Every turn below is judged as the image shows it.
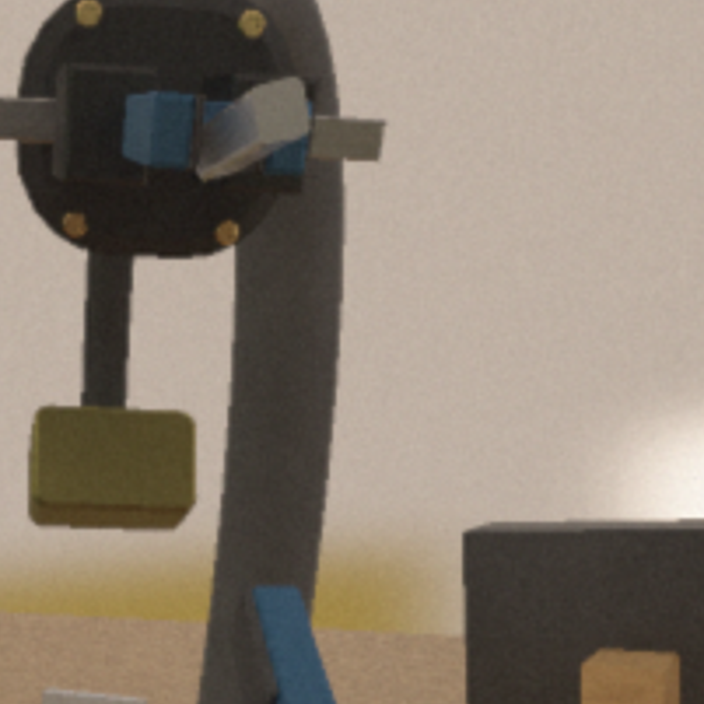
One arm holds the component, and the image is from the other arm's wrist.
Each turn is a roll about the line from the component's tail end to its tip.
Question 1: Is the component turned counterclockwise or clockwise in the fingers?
Counterclockwise

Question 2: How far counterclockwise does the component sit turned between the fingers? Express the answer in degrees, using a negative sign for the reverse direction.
+17.6
